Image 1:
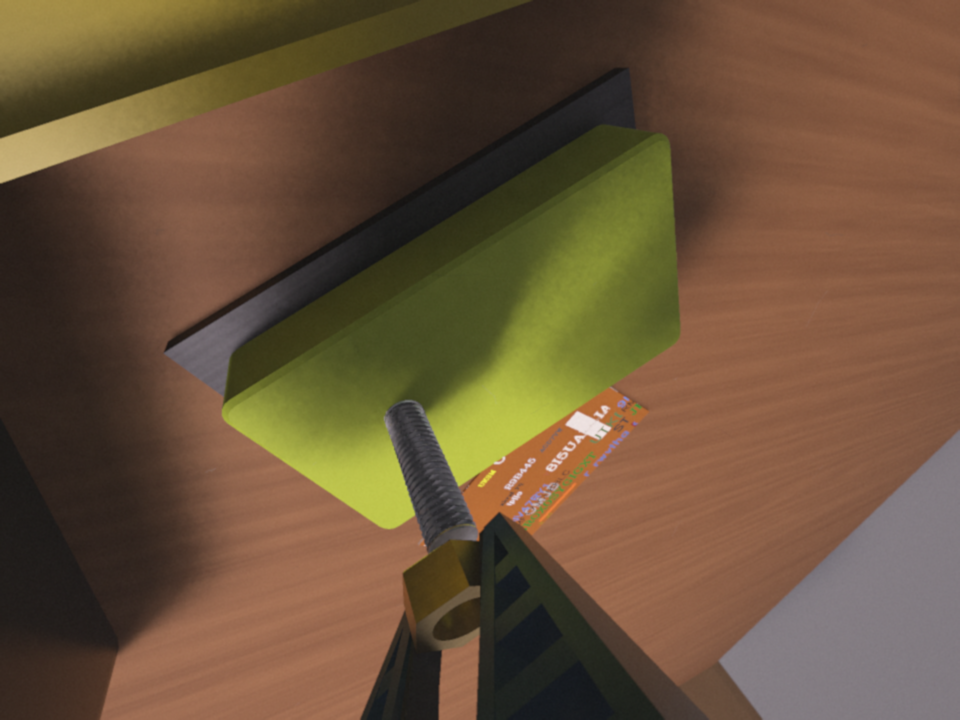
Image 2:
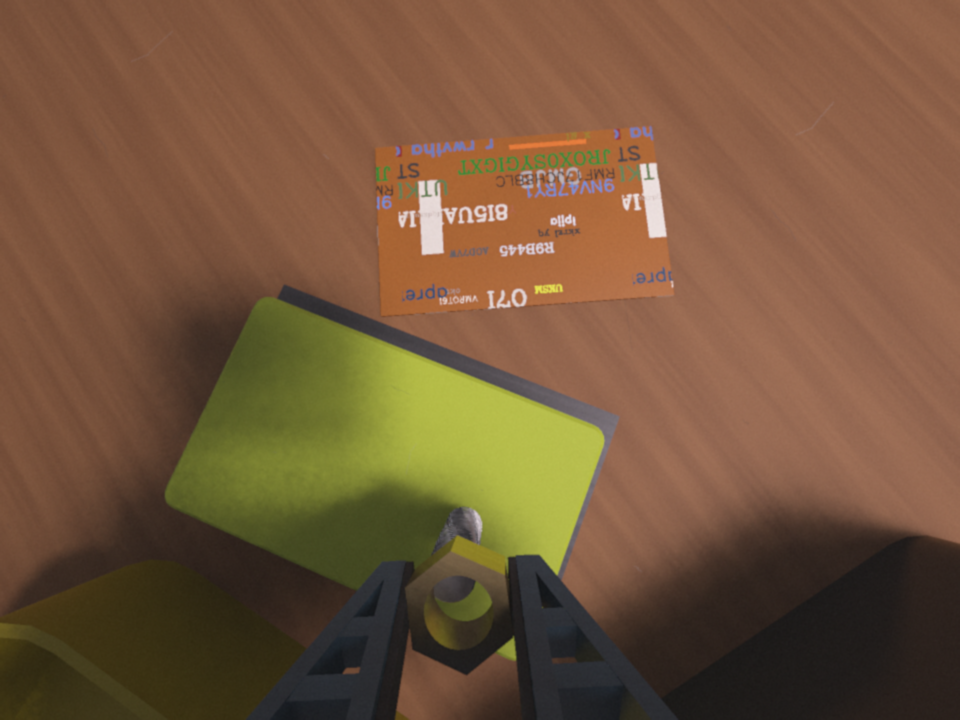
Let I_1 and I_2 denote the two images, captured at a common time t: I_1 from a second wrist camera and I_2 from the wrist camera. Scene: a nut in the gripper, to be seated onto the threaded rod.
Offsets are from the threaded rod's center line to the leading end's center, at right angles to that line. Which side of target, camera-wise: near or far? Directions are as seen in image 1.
Far.
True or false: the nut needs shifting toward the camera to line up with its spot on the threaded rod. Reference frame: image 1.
True
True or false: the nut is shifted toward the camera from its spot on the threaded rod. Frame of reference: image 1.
False
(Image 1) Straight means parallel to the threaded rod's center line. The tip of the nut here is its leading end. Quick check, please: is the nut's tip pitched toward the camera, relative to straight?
No
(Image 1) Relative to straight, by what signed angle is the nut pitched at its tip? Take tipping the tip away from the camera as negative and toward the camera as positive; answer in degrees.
-2°
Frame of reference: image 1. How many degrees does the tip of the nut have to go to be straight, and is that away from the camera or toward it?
2°, toward the camera
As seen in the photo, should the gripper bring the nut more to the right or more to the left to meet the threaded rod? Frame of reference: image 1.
It should bring it more to the right.
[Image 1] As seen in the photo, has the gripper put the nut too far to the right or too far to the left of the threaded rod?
It has put it too far to the left.
